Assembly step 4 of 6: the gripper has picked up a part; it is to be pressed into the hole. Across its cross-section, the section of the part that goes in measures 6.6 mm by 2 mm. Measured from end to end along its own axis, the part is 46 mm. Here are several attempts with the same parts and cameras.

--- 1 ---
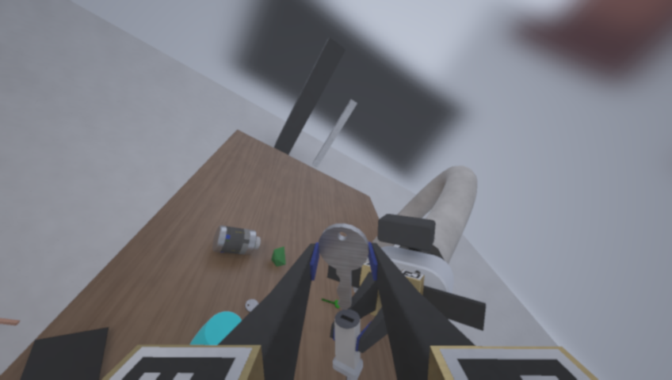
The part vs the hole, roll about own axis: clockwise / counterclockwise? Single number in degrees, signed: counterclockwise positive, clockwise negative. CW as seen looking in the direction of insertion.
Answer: 16.3

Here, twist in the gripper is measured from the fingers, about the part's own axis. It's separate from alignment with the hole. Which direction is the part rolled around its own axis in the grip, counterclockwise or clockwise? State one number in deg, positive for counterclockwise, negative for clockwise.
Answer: -12.7
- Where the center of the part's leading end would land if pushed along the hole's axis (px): [344, 319]

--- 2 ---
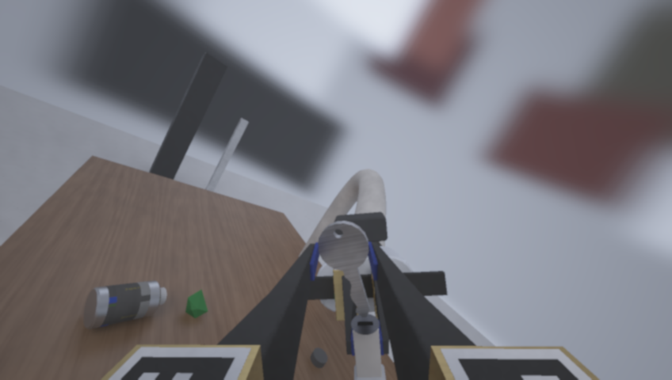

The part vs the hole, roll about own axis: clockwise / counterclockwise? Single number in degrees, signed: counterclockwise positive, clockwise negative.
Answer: -5.1

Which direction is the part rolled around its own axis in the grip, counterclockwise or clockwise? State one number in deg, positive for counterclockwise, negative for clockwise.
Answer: -8.6
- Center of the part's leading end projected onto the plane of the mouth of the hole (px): [364, 318]

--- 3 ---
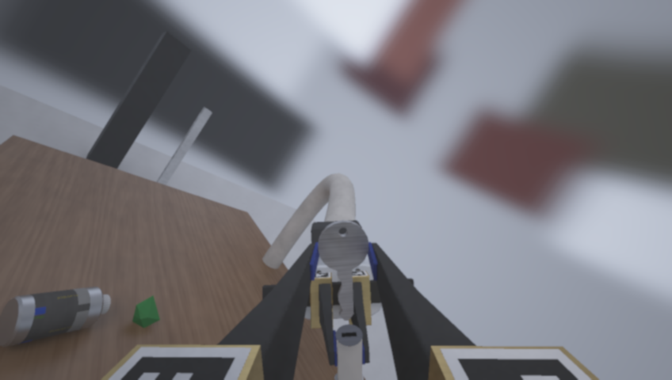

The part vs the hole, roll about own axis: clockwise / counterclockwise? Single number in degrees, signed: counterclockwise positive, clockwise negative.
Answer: 3.2

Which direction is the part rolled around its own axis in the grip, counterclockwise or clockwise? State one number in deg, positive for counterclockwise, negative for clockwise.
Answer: 7.7
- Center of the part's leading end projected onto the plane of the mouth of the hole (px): [346, 335]

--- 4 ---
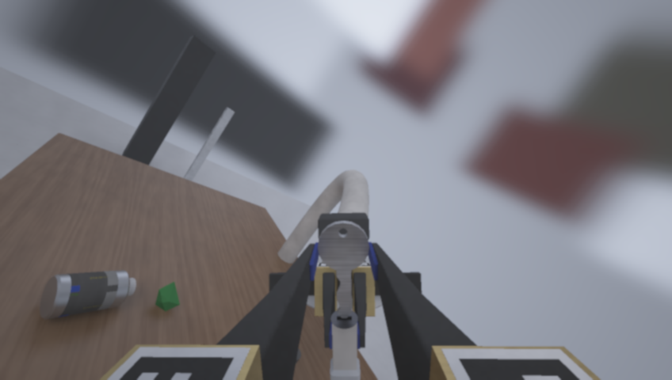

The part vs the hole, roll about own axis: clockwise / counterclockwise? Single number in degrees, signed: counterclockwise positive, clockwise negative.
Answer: 0.0

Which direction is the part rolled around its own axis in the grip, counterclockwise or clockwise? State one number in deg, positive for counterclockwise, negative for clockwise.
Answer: 0.0
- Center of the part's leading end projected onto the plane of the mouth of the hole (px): [344, 318]

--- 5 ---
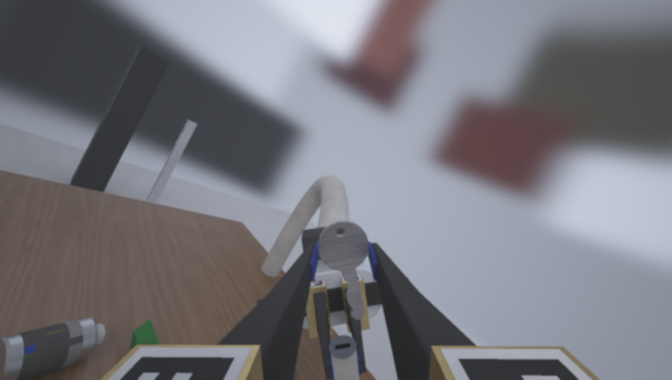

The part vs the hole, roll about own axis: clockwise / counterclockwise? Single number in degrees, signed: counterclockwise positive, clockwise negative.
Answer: -0.7

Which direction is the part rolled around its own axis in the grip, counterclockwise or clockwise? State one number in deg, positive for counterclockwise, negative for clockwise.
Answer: 5.8
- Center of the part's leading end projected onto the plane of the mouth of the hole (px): [361, 341]

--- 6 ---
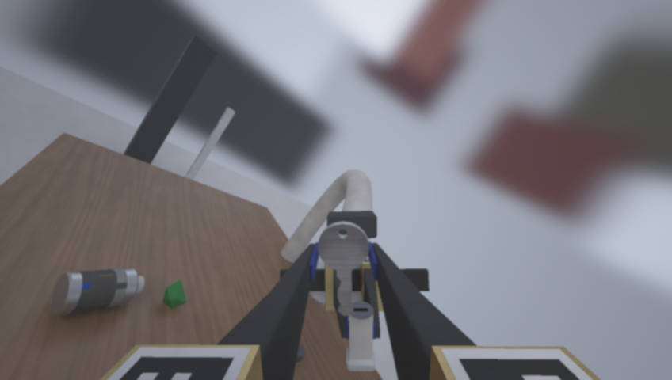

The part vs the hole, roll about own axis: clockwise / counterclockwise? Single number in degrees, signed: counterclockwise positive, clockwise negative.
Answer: -1.3

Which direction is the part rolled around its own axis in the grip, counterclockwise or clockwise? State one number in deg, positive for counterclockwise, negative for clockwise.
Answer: -1.2
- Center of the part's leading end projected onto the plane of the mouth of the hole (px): [345, 314]

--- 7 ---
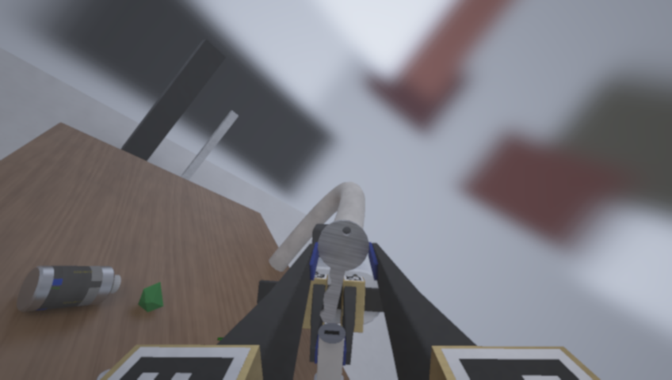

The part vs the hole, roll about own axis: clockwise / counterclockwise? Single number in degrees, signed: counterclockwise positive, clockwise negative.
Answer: 0.0

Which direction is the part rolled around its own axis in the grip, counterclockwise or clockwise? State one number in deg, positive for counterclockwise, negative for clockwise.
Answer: 1.0
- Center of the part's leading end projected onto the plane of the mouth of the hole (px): [324, 336]

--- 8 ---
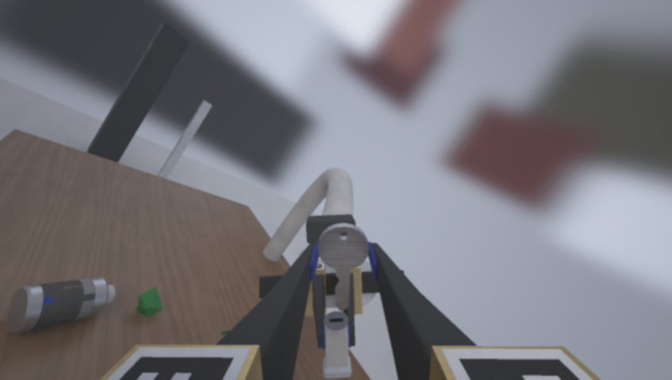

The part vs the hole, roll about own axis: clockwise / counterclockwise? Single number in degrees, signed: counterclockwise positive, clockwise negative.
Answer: -4.3

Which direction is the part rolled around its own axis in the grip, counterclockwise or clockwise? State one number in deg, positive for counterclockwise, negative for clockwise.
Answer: -0.1
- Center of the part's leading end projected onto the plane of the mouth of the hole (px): [341, 322]
